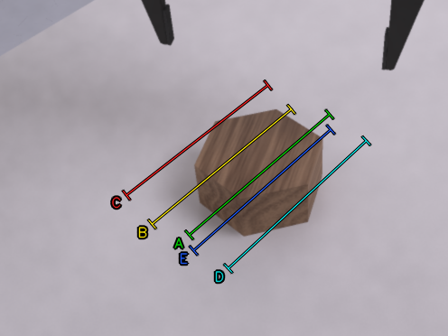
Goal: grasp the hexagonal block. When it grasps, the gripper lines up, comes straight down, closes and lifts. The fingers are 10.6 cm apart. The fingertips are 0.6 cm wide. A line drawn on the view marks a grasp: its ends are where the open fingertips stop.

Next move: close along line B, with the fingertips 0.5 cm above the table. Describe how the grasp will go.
It slips out as the fingers close.
